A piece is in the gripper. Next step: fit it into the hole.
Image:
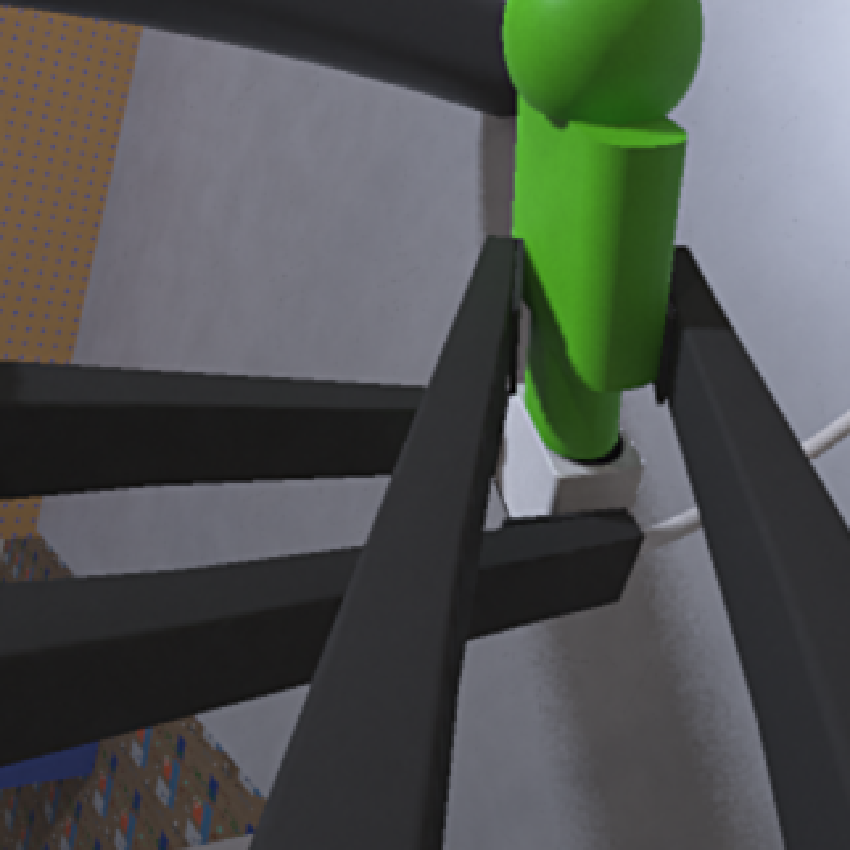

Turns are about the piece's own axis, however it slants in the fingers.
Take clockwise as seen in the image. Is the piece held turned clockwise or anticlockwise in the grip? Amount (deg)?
Anticlockwise, 18°
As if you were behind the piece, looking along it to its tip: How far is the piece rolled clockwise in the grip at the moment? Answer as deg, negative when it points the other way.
-18
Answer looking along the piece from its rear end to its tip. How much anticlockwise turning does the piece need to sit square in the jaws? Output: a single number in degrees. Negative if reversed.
-18
